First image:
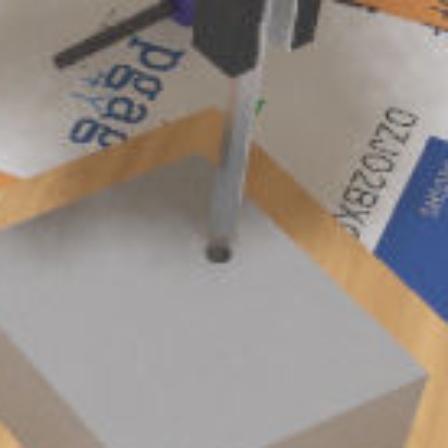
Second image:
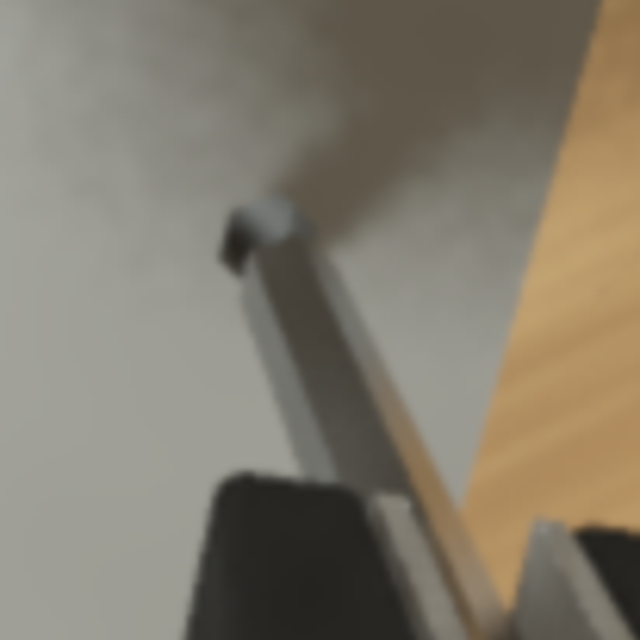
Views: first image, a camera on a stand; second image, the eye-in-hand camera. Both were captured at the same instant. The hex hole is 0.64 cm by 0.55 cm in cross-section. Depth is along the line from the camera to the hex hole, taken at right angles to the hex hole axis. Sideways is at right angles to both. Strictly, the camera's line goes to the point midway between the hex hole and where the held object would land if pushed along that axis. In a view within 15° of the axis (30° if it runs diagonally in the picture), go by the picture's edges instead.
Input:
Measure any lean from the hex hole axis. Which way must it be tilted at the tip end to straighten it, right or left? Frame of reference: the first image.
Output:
left
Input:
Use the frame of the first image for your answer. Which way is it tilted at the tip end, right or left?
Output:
right
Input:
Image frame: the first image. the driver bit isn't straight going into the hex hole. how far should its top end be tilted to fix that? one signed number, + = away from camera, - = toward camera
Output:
+2°
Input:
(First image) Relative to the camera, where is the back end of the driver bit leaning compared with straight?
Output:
Toward the camera
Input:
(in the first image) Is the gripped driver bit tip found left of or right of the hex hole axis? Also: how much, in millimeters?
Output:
0.1 mm left
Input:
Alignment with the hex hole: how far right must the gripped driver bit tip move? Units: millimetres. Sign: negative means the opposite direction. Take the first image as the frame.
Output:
0.1
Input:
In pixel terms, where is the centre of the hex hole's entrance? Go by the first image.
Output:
(218, 253)
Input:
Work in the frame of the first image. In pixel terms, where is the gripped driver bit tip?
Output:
(223, 228)
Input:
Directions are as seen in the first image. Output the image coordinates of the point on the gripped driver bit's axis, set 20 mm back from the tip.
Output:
(233, 157)
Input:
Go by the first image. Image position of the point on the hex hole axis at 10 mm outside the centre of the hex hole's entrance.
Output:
(225, 219)
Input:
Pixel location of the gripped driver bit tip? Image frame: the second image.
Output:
(286, 280)
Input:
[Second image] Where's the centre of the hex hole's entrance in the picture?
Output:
(267, 243)
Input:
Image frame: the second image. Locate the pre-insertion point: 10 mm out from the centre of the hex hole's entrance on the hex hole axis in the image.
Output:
(296, 295)
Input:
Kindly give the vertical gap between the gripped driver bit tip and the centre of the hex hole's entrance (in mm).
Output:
7.4
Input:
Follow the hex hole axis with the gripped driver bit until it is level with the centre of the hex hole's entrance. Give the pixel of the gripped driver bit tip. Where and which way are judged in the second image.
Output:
(265, 242)
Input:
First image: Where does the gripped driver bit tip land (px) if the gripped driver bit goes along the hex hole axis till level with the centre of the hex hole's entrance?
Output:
(217, 253)
